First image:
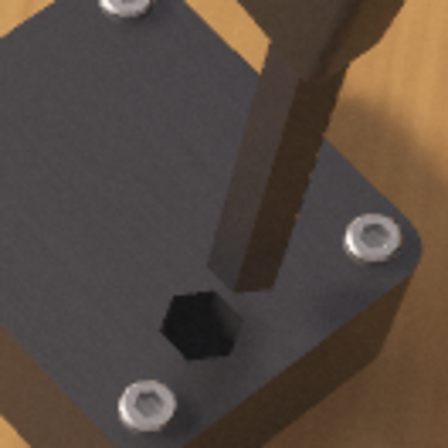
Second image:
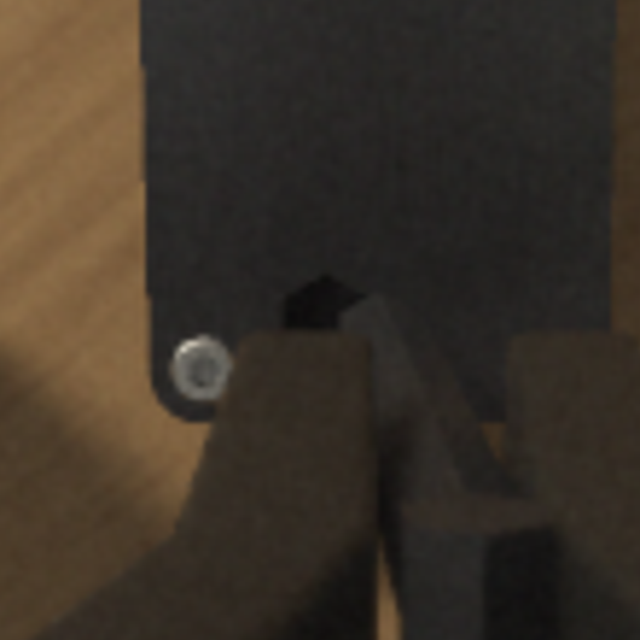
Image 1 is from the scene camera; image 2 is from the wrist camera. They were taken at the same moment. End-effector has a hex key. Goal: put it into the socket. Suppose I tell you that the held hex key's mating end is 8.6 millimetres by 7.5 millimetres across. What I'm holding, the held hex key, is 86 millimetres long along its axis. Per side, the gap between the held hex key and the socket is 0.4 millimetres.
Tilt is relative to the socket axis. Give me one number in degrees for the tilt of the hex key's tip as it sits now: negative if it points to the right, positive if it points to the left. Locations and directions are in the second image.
+3°
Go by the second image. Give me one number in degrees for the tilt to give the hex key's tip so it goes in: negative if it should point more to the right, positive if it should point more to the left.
-3°
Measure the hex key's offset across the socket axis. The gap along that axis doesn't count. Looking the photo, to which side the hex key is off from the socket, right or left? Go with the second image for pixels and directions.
Right
